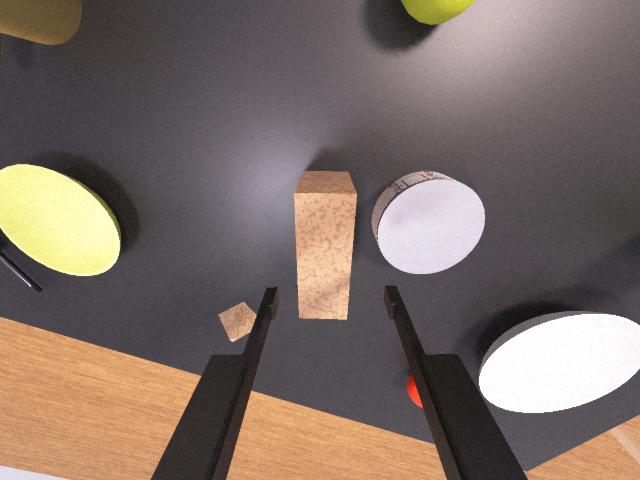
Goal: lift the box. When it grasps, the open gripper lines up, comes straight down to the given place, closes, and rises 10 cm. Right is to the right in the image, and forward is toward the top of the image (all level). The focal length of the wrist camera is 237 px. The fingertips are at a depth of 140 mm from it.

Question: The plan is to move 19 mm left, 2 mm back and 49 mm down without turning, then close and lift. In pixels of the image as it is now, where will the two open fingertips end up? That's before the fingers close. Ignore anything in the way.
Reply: (265, 254) and (344, 252)

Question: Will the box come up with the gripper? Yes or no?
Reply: No

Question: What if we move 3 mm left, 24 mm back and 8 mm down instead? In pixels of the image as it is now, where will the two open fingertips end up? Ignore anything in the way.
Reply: (279, 314) and (372, 313)

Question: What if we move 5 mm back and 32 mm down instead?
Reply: (287, 269) and (373, 268)
